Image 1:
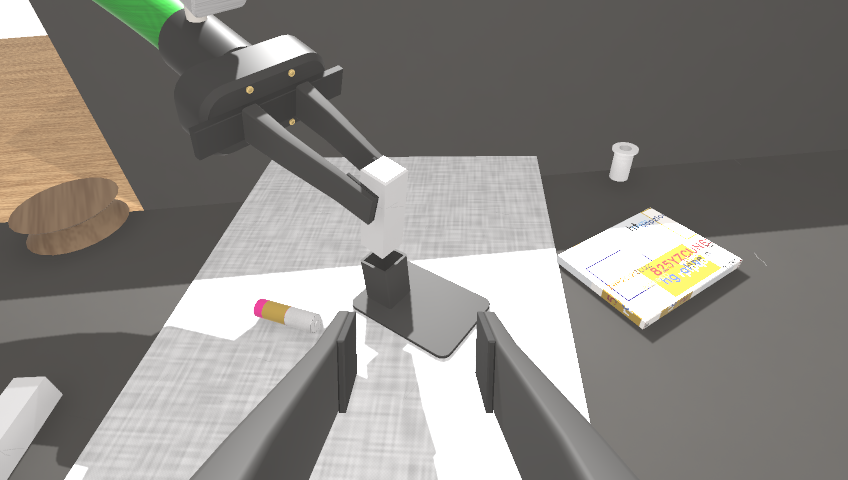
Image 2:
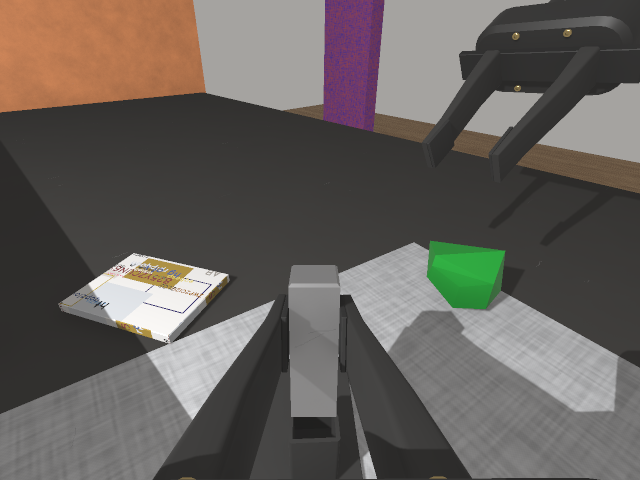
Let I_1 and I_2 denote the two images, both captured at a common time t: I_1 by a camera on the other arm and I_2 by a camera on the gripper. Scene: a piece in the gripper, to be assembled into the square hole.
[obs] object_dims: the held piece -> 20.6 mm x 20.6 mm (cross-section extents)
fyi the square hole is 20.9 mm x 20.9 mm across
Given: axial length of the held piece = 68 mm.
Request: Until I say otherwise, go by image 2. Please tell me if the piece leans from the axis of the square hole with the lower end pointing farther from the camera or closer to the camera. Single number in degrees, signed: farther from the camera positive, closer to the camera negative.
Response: -11

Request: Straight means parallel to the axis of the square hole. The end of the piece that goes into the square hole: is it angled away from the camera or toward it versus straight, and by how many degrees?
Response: Toward the camera, 11°

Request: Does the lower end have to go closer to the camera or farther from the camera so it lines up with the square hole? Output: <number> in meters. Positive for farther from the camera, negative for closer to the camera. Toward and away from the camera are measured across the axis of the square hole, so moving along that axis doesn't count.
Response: 0.0000

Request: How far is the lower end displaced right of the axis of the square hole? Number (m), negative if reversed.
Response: 0.0000

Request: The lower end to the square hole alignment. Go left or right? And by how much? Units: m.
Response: 0.0000 m
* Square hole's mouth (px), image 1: (383,257)
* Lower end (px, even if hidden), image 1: (381,244)
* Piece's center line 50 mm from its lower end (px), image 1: (383,191)
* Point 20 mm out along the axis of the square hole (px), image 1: (380,236)
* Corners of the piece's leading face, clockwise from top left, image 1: (363,244), (381,231), (399,244), (382,258)
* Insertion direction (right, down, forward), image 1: [0.06, 0.77, 0.64]
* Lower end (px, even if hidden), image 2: (313,402)
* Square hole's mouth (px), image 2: (313,417)
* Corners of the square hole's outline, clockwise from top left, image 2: (293,400), (332,398), (336,437), (292,439)
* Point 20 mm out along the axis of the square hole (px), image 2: (313,392)
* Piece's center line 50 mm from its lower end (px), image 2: (314,311)
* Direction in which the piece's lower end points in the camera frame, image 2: [-0.01, 0.94, 0.33]
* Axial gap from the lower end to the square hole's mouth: 0.0126 m
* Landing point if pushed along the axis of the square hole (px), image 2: (313,417)
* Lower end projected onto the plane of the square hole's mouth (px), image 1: (383,257)
